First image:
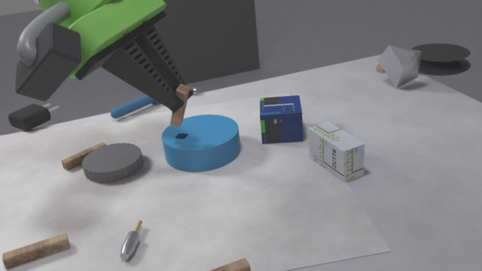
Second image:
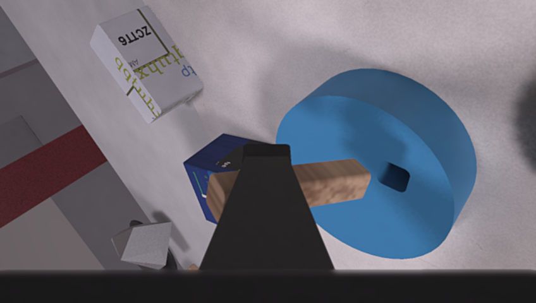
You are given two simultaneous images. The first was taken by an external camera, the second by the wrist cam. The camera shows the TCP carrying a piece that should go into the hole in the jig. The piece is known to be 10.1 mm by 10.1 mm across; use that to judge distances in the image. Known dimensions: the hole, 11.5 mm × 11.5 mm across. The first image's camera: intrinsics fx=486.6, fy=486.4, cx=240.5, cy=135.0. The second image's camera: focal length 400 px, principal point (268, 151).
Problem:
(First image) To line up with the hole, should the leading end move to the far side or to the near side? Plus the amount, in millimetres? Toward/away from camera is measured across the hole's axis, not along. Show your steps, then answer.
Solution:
The first image: leading end at (176, 122), hole at (181, 136)
The second image: leading end at (357, 178), hole at (393, 176)
Let g be the gap along the axis, d the offset away from the first image's camera, and s the offset to the right in the first image
s ≈ -3.0 mm
In the first image it looks 13.4 mm out along the axis: 0.89 g + 0.45 d = 13.4
In the second image it looks -8.2 mm across the axis (right is positive): 0.7 d - 0.71 s = -8.2
Solving: g = 22.5 mm, d = -14.8 mm
Final answer: Far side, 14.8 mm
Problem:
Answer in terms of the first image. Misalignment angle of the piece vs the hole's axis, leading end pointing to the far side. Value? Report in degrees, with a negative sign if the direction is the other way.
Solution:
28
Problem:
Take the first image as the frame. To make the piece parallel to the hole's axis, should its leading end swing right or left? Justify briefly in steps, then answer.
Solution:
Leading end at (176, 122)
30 mm back along its center line: (180, 102)
If it were straight, that would be at (171, 93)
The difference has a component of 7.7 px right
At about 1.1 px/mm, that's 7.7 / 1.1 = 7.0 mm
Its rear end leans asin(7.0 / 30) = 13° that way, so its leading end points left
Final answer: Right
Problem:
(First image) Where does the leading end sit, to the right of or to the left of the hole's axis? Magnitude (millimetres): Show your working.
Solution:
Leading end at (176, 122), hole at (181, 136)
Gap along the axis ≈ 22.3 mm
Pushed straight in, it lands at (179, 143)
Its miss has a component of 3.1 px left
Scale that way ≈ 1.02 px/mm
Offset = 3.1 / 1.02 = 3.0 mm
Final answer: Left, 3.0 mm
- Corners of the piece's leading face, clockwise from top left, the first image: (173, 117), (183, 121), (178, 128), (169, 124)
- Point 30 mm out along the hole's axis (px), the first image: (177, 108)
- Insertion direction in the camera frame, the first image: [0.09, 0.88, 0.46]
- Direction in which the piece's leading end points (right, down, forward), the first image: [-0.23, 0.60, 0.76]
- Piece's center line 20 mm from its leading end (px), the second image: (304, 185)
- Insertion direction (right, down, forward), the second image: [0.62, -0.52, 0.59]
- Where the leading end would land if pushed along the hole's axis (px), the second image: (388, 141)
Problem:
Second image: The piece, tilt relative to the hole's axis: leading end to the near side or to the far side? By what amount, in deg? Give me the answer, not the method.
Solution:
Far side, 9 degrees
